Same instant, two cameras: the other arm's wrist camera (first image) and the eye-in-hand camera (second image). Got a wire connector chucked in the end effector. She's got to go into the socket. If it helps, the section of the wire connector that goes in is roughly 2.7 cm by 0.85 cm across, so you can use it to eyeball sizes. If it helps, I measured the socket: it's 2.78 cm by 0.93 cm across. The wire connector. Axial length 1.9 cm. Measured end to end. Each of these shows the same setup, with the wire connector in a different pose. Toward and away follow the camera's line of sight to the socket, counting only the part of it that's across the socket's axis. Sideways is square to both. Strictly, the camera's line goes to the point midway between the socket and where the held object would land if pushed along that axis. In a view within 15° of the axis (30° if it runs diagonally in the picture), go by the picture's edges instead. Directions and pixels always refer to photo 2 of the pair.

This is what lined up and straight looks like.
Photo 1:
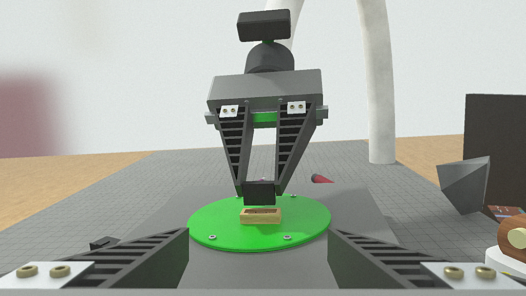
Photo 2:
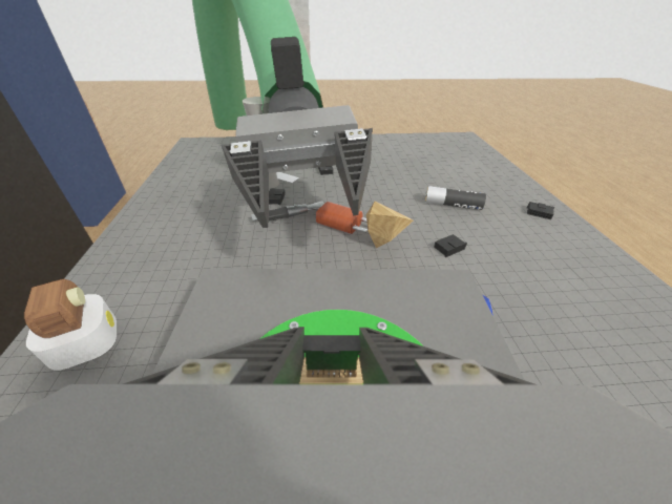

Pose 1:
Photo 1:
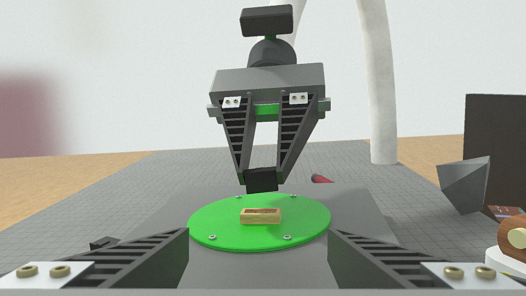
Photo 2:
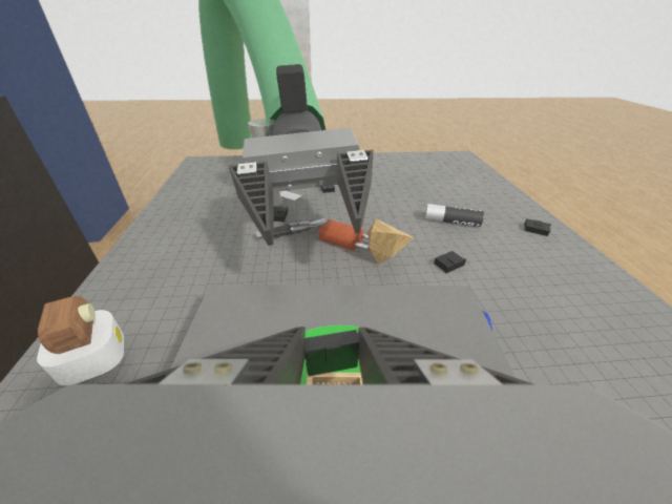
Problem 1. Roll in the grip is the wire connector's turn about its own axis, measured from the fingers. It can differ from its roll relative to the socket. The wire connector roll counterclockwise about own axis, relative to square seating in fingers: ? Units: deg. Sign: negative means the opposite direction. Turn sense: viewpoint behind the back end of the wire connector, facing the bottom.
13

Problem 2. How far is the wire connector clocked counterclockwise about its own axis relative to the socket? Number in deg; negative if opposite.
13

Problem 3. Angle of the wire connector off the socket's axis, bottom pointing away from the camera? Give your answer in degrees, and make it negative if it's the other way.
-7

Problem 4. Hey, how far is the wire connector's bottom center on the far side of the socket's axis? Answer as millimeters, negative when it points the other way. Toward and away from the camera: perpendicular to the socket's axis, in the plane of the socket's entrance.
-0.1

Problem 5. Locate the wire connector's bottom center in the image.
(331, 365)

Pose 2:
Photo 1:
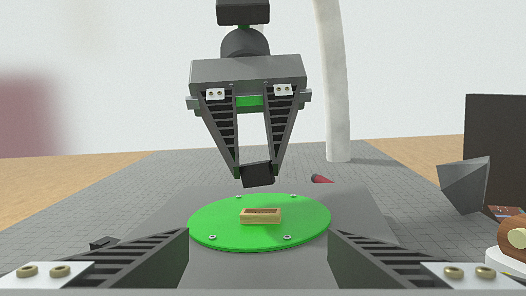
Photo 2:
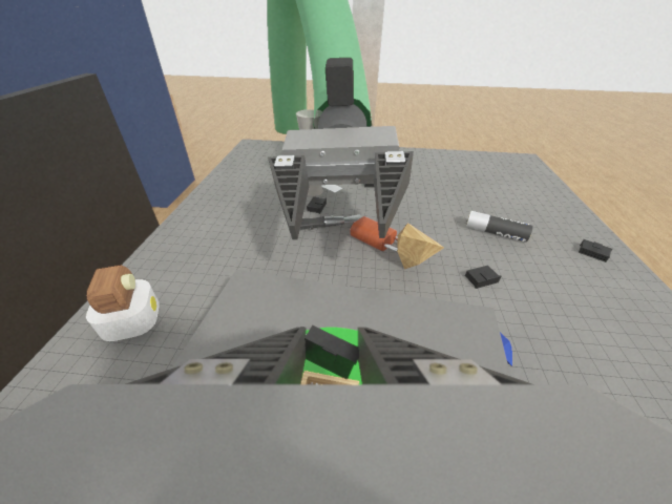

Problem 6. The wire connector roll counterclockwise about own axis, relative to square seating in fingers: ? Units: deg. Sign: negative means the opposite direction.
-23

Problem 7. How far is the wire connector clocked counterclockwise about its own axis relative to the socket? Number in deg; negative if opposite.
-12

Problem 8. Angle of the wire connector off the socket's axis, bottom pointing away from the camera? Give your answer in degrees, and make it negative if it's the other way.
2

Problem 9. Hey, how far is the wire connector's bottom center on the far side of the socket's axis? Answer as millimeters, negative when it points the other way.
2.1

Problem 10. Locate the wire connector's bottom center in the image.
(327, 362)

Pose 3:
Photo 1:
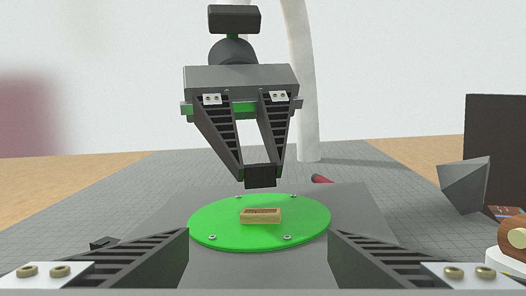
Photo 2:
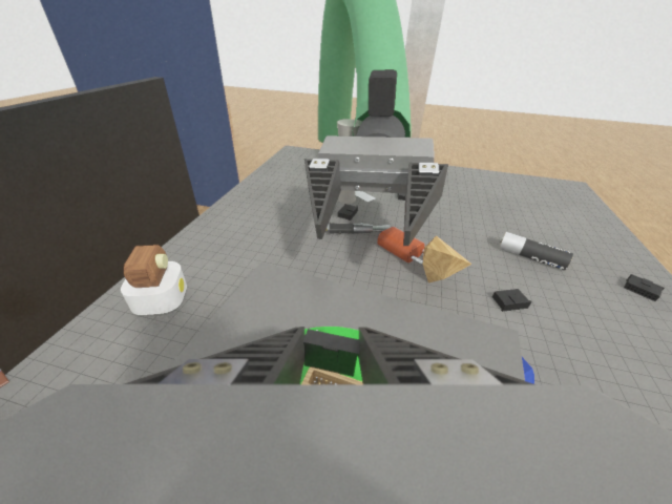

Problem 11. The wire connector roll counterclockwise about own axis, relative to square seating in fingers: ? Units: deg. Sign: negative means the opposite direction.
-12

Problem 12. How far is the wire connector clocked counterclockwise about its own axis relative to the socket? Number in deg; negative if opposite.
8

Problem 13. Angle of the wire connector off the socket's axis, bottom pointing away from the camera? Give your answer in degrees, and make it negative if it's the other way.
-4

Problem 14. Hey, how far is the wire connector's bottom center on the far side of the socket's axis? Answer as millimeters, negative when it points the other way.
-1.5

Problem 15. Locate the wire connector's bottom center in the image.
(330, 365)

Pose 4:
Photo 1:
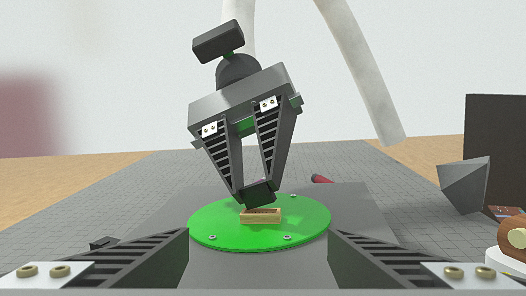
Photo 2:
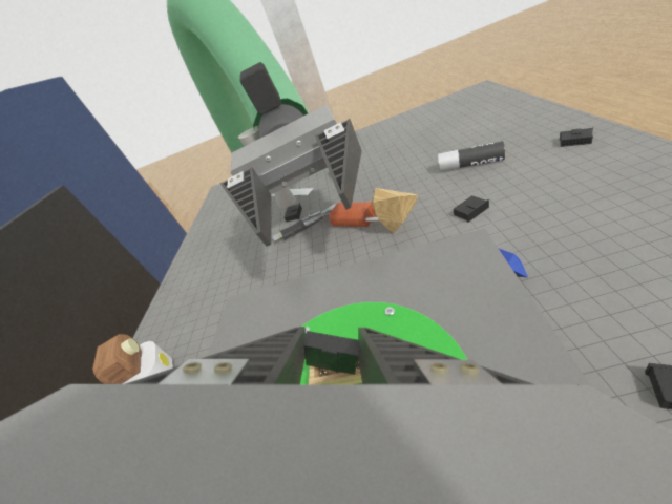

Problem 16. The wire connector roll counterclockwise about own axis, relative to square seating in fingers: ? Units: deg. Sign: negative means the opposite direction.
-12

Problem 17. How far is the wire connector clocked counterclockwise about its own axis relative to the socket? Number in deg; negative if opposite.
-12

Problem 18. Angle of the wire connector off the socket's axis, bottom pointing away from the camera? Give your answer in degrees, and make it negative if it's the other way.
10

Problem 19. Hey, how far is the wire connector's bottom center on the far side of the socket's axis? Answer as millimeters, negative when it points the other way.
-0.4

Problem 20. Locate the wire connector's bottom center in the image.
(331, 363)
